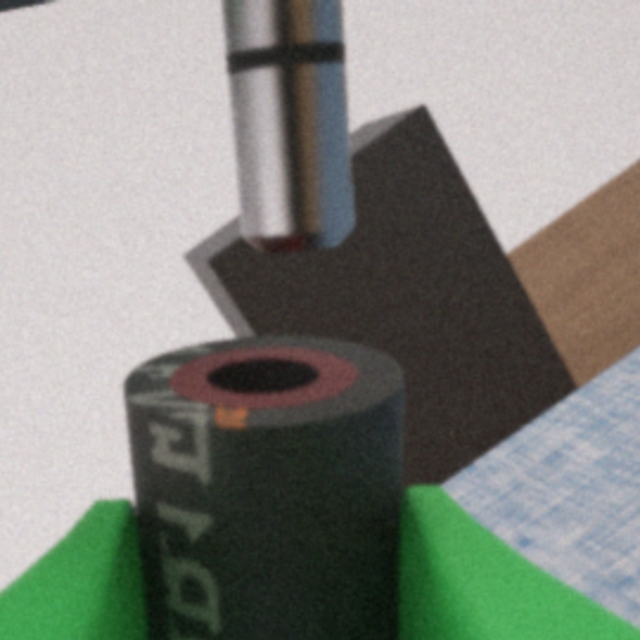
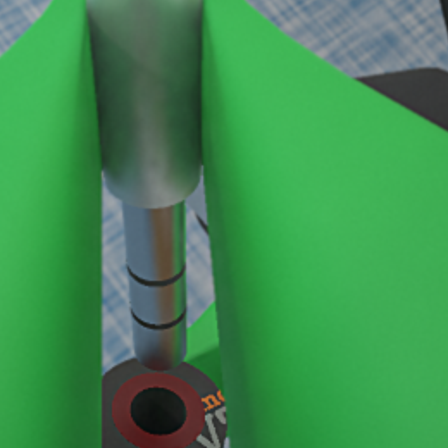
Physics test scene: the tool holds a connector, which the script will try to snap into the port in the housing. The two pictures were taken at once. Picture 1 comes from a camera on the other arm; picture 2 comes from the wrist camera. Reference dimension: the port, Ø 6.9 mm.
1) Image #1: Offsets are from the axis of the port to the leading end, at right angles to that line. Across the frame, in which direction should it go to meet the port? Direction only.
left
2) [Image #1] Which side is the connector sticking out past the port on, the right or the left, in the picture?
right
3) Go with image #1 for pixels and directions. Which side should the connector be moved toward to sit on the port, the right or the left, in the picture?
left
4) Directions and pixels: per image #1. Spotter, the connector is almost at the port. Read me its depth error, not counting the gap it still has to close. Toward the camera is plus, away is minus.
+1.1 mm
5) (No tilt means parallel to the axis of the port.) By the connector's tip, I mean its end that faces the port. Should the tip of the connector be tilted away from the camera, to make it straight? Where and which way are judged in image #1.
Yes
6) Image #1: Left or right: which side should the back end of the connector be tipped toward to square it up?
Right
